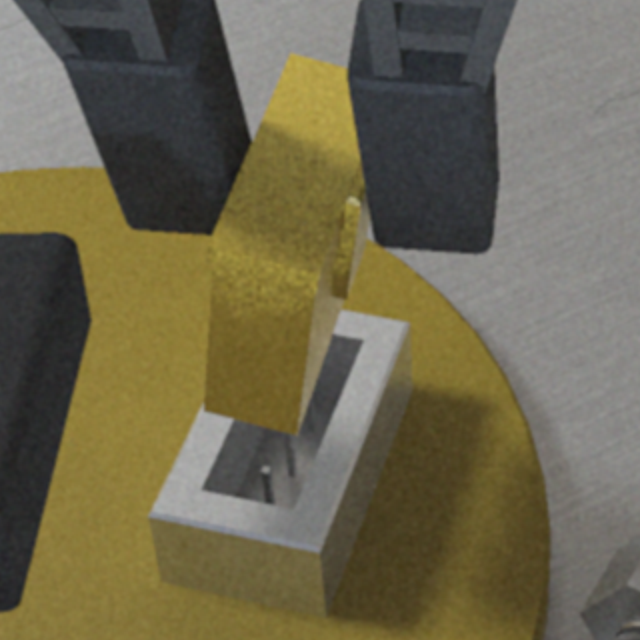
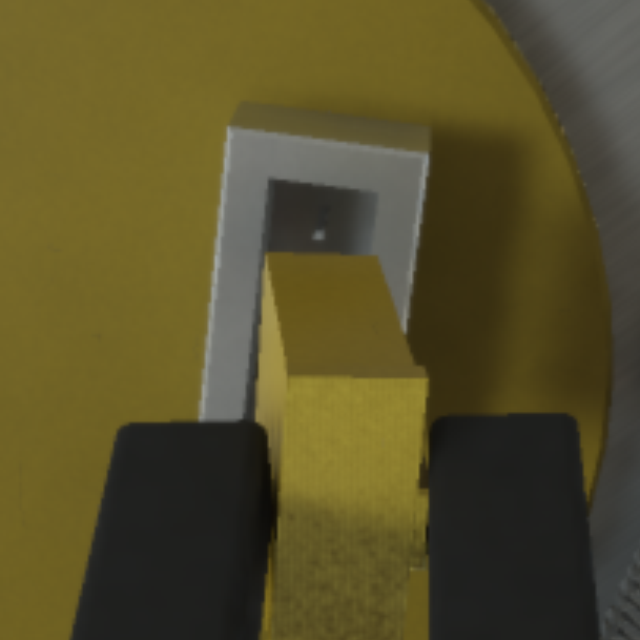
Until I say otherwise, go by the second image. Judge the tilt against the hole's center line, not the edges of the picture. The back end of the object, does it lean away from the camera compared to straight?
Yes
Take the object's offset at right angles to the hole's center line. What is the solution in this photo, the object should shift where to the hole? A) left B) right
A
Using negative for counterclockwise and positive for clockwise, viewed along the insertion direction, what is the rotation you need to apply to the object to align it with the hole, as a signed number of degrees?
+2.7°
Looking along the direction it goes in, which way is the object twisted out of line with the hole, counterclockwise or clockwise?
It's twisted 2.7° counterclockwise out of line.
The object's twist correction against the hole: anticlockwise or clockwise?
The twist correction is clockwise.
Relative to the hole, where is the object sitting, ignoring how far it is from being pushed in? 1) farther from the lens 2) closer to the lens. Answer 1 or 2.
1
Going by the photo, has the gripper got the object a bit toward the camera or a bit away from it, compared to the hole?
A bit away from the camera, 1.2 mm.
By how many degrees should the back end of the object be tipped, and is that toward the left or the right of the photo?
9.6°, toward the left.
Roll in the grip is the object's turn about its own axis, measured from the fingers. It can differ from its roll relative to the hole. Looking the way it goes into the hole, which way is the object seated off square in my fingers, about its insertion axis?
Clockwise
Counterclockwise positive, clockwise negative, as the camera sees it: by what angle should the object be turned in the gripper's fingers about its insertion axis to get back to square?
6.6°
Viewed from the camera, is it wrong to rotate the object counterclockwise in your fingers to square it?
No
